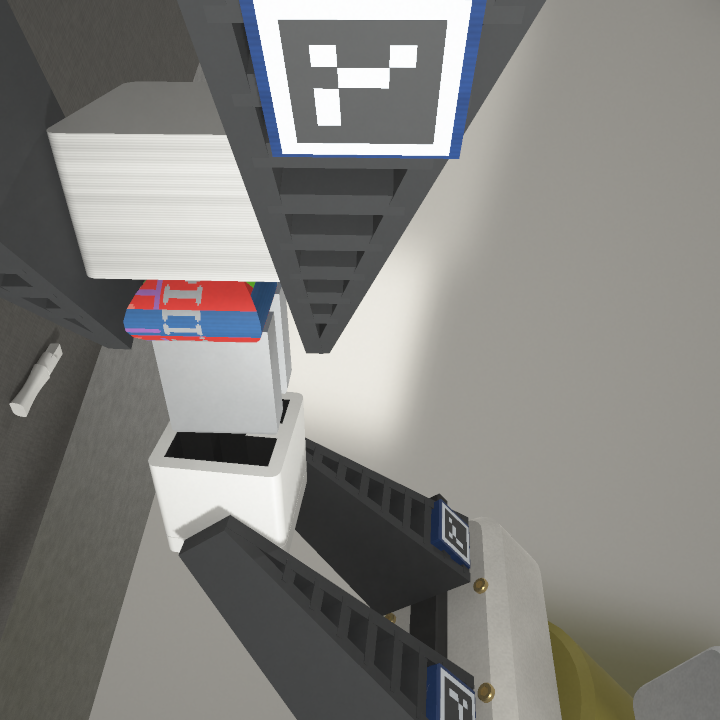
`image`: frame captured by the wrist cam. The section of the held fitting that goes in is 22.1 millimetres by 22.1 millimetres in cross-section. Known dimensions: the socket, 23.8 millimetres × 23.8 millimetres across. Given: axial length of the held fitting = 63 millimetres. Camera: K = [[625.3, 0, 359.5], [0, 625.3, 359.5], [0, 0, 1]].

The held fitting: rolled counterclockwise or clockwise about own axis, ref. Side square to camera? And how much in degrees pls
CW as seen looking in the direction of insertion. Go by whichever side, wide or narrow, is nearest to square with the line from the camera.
Clockwise, 17°
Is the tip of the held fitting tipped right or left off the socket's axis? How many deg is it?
Right, 1°
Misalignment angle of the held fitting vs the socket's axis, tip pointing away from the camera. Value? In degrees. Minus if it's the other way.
0
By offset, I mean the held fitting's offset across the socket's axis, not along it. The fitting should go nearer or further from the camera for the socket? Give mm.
Further, 4.4 mm.
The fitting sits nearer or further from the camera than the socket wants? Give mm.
Nearer, 4.4 mm.
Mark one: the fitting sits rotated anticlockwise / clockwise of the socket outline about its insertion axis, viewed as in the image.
anticlockwise
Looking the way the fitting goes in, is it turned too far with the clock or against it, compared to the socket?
Against it
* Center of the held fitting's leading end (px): [236, 401]
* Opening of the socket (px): [230, 426]
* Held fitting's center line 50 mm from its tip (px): [203, 181]
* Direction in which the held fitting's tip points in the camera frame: [0.00, 0.82, 0.57]
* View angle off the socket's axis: 50°
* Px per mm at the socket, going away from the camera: 2.7
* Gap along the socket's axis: 10.7 mm
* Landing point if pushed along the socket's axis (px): [240, 437]
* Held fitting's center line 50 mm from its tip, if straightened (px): [208, 181]
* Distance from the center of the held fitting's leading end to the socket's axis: 4.9 mm
